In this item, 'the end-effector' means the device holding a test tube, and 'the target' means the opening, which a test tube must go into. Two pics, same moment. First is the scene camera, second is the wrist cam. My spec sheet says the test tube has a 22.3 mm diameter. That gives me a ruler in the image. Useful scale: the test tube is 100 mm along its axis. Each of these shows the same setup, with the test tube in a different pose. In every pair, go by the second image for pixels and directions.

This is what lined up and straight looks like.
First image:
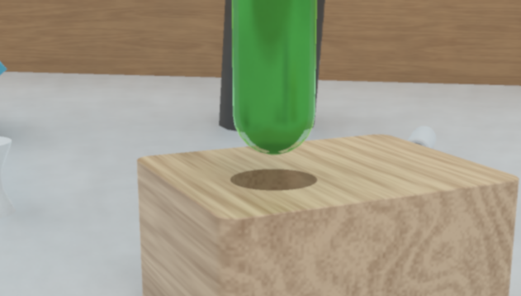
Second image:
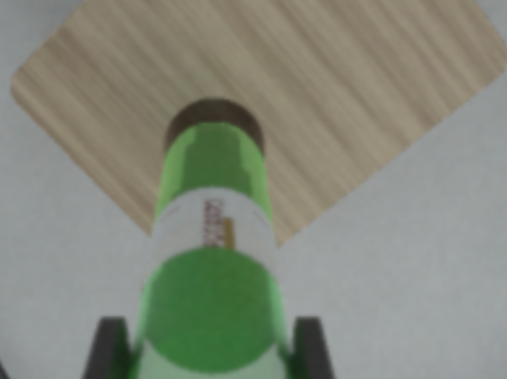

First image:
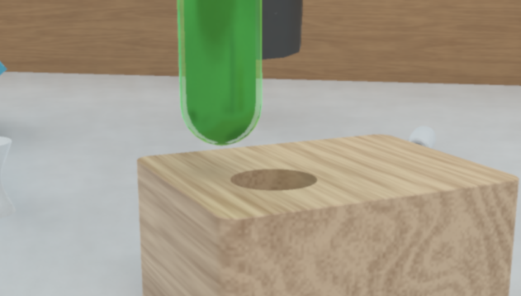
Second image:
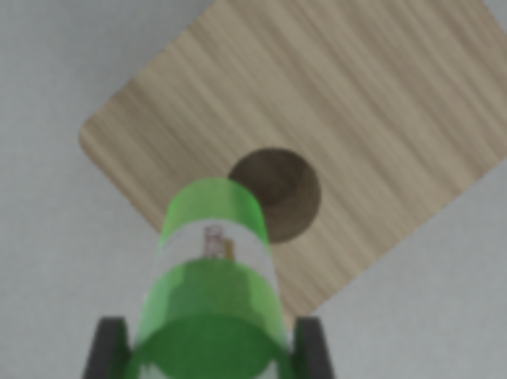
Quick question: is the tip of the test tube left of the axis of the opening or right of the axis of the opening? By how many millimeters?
14.2 mm left

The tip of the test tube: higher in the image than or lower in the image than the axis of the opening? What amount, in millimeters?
2.7 mm lower

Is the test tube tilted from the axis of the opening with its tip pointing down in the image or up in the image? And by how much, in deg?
0°

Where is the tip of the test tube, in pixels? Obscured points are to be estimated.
(214,216)

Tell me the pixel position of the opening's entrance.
(272,196)

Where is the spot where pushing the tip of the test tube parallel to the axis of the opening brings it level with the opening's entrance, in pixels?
(214,207)

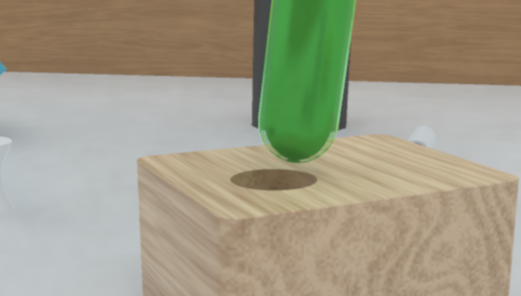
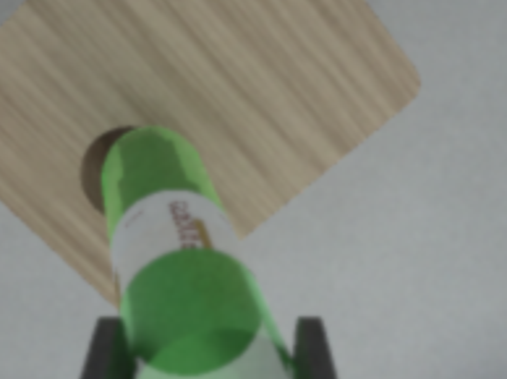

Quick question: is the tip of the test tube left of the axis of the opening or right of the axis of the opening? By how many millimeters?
3.7 mm right

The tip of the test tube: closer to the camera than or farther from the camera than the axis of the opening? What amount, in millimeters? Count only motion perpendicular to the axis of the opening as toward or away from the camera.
5.2 mm closer

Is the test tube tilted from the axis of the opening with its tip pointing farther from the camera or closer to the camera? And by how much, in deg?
1° farther

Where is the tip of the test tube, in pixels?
(149,163)

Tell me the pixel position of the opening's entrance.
(131,176)

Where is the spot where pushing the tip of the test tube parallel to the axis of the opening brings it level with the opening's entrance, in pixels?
(149,157)

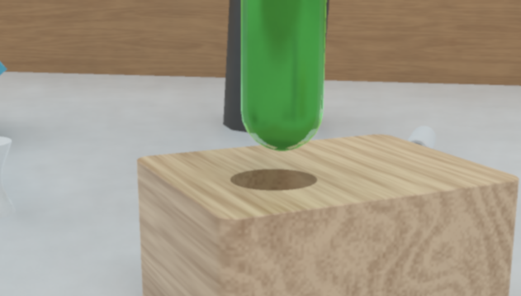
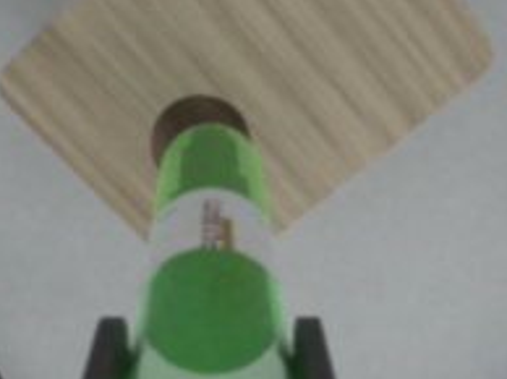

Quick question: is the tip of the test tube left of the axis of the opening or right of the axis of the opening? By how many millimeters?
2.5 mm right

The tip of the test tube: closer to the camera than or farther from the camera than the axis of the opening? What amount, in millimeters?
0.6 mm farther

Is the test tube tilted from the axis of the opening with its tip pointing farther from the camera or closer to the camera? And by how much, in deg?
0°

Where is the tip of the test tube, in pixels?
(210,160)

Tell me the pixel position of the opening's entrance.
(201,145)

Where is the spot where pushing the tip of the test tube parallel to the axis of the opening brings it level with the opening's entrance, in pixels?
(211,148)

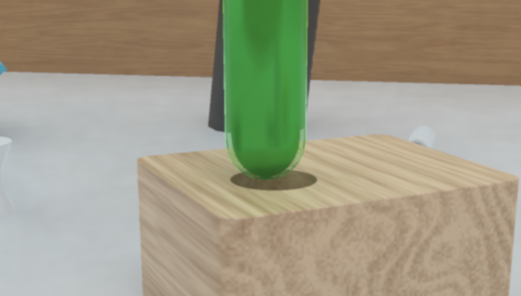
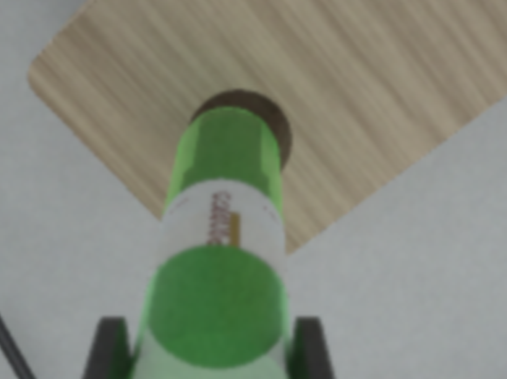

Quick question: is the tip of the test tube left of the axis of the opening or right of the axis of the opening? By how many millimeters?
2.2 mm left

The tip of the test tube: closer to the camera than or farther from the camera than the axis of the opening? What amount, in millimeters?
0.3 mm farther

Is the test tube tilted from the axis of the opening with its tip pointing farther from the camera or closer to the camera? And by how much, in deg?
0°

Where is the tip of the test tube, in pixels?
(229,143)

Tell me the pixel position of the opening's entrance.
(239,142)

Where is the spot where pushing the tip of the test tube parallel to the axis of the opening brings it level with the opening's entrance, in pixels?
(229,142)
